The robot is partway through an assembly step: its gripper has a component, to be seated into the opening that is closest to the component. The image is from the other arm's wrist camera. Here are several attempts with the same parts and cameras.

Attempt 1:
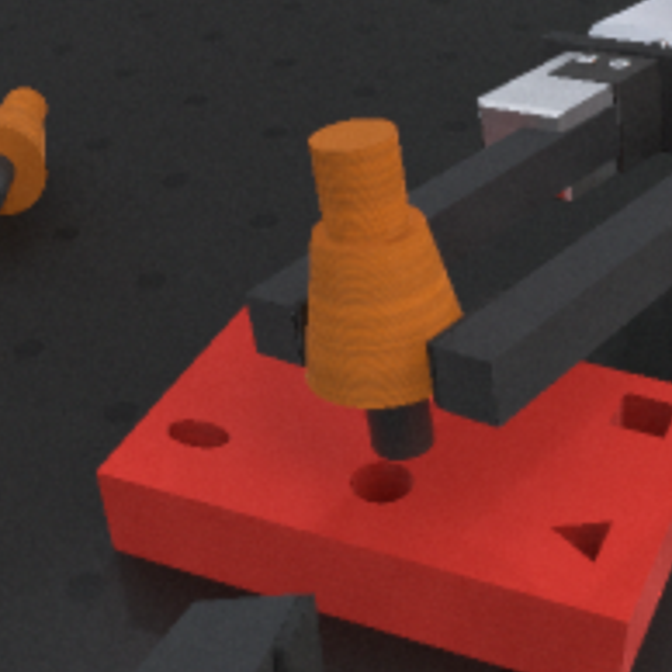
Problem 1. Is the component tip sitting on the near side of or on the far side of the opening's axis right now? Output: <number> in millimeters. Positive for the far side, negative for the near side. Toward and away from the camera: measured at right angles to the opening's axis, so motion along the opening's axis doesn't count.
-3.4

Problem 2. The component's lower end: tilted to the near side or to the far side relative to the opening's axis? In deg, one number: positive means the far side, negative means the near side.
-6
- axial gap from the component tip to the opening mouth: 11.0 mm

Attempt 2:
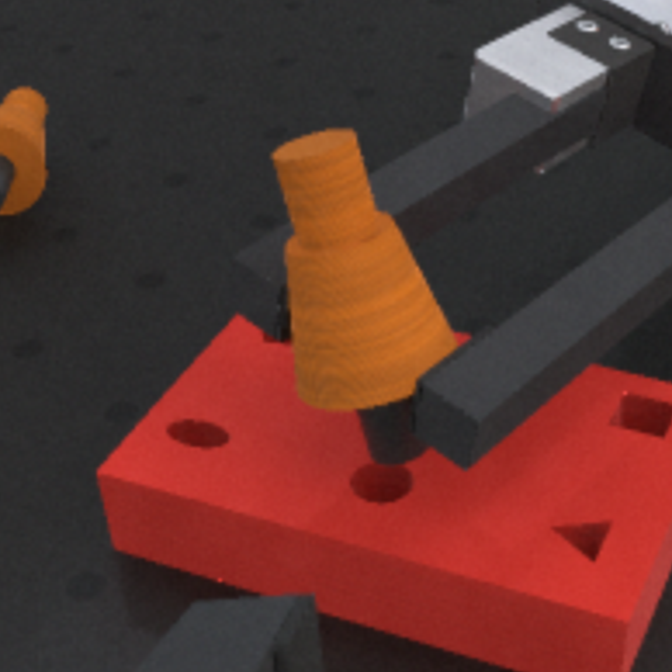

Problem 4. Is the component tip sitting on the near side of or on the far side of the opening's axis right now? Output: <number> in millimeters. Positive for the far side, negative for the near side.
-1.6

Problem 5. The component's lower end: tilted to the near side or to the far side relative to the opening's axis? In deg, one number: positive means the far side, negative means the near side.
-11
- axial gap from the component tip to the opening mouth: 8.3 mm

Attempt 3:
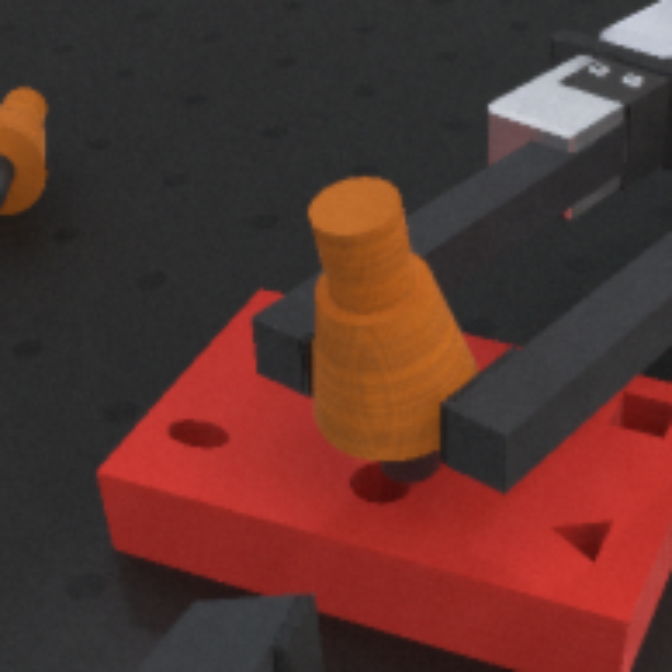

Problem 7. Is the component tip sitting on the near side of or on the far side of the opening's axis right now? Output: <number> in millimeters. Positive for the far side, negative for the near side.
-3.2

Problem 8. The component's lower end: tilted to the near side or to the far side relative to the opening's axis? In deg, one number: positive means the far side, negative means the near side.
8
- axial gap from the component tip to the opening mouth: 7.1 mm

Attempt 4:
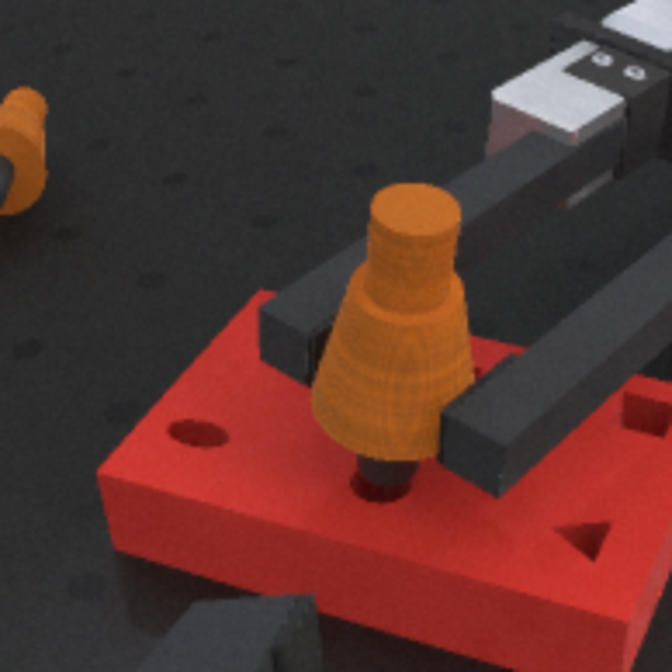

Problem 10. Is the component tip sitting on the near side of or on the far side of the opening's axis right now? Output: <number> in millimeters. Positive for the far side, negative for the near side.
1.0

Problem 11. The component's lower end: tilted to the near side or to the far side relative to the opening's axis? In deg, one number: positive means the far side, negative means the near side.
7
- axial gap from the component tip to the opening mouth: 2.9 mm

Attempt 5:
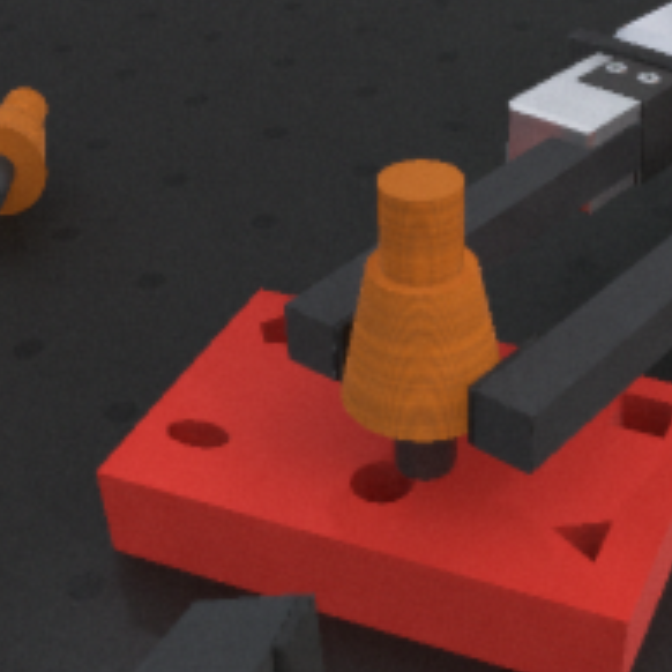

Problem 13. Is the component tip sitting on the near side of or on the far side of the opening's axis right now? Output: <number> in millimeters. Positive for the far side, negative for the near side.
1.1

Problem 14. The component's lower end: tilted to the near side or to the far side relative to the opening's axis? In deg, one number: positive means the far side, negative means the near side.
0
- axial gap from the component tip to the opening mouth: 3.3 mm

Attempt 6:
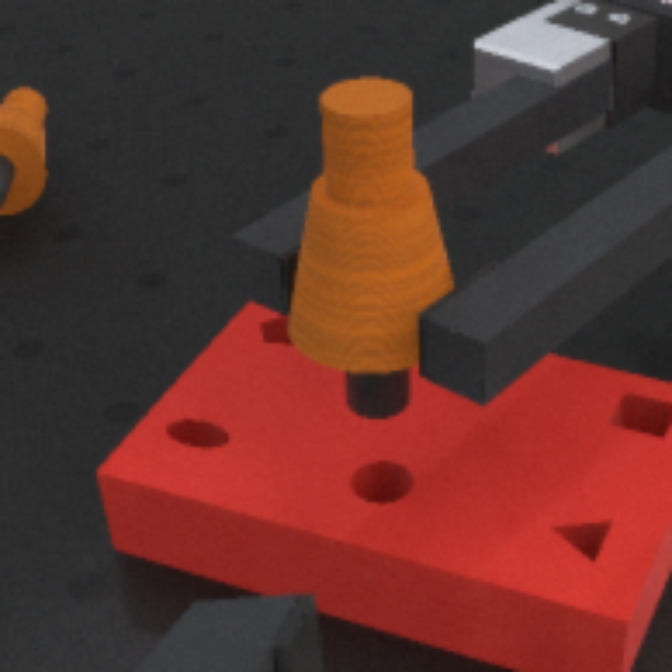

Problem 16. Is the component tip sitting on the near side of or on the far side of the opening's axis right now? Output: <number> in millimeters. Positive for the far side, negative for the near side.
0.0

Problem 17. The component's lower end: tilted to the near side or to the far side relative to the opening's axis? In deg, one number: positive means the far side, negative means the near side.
0
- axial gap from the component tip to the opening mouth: 17.3 mm

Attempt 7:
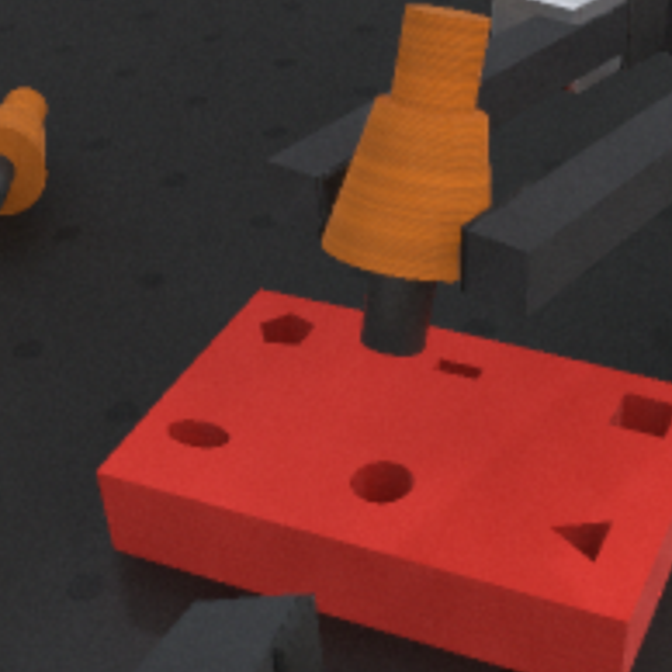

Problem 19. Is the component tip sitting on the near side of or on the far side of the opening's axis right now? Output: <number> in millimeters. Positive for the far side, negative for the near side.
3.2

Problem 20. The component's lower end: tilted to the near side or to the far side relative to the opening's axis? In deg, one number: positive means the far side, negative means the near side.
-15
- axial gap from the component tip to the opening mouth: 25.7 mm

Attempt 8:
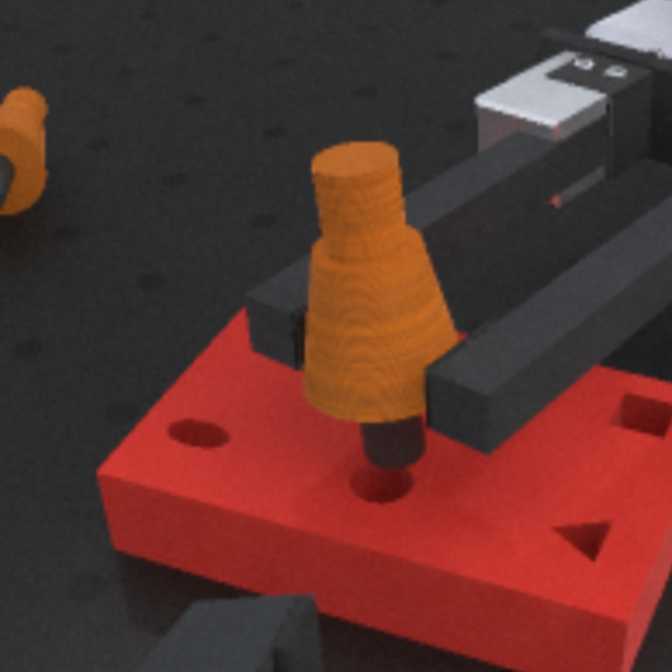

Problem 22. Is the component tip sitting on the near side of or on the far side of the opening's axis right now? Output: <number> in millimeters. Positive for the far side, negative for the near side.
1.3

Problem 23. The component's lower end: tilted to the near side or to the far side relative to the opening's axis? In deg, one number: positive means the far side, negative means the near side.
-4
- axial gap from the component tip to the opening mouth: 5.4 mm
